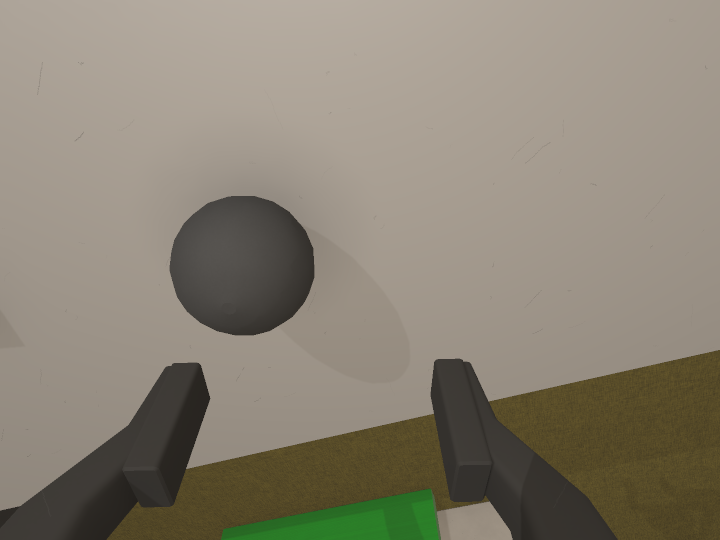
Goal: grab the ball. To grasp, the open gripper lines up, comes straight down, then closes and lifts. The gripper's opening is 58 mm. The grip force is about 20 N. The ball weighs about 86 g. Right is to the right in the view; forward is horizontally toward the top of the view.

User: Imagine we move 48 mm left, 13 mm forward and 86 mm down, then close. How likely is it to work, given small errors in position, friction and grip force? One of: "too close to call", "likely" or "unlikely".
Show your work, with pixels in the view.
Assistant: Open fingertips: (140, 198) and (284, 196)
Their height above the table: 42 mm
Way in: clear.
Between the pads: nothing. They close 3 mm to the side of it.
Answer: unlikely
